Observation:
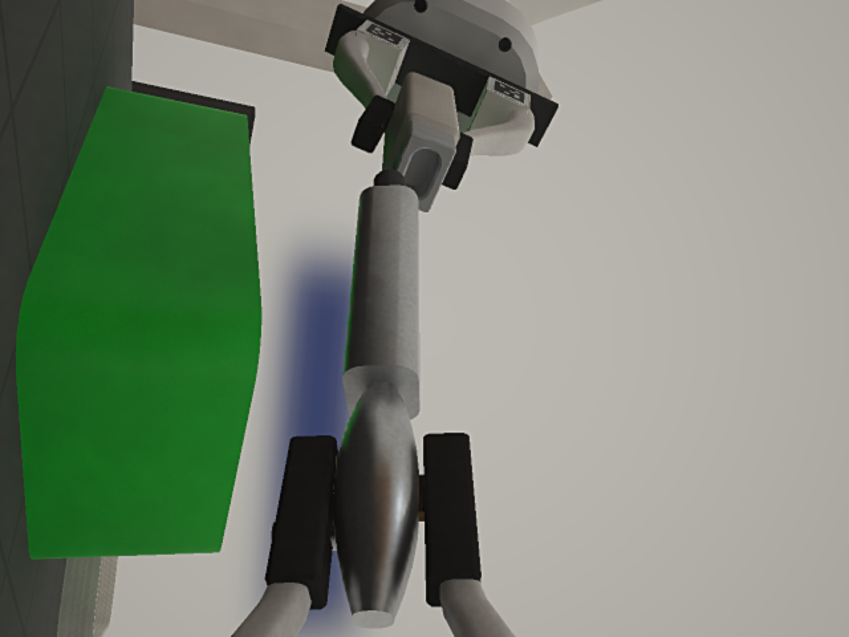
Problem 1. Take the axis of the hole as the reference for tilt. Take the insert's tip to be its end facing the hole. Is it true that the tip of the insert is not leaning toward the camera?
No
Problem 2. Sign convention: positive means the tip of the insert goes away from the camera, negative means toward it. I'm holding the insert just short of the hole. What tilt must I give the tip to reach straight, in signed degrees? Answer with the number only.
10.0
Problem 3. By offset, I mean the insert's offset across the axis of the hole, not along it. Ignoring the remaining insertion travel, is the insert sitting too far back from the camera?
No.
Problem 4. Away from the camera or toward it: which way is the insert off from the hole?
toward
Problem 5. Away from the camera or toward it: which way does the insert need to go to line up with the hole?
away
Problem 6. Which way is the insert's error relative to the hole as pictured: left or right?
Left
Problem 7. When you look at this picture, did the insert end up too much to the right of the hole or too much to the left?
left
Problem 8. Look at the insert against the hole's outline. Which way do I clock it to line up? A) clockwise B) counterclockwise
A
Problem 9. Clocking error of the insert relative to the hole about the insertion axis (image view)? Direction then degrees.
CCW 22.4 deg
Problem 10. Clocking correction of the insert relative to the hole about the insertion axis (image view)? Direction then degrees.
CW 22.4 deg
